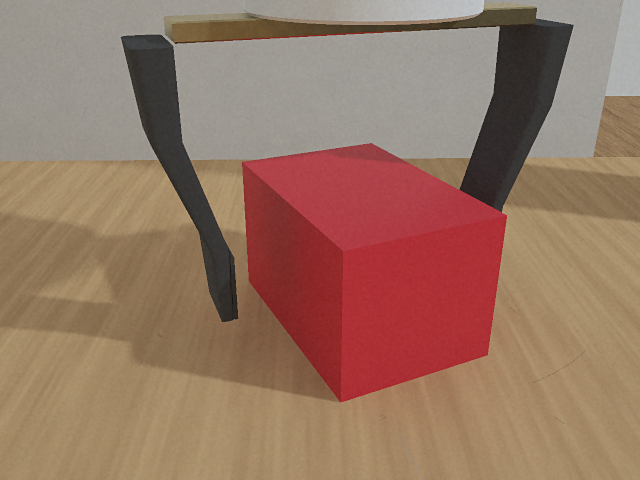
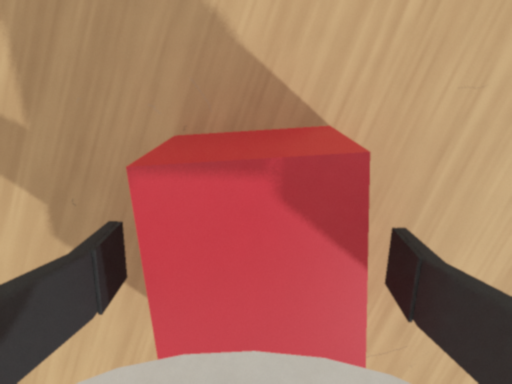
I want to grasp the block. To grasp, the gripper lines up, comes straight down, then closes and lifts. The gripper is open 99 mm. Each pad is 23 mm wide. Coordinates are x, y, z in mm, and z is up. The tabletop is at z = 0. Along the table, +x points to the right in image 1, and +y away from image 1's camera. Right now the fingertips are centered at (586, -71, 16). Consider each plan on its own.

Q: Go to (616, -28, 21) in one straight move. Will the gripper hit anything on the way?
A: Yes.

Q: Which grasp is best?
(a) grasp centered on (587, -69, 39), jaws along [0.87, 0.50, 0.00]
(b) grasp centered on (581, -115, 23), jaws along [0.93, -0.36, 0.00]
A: (a)
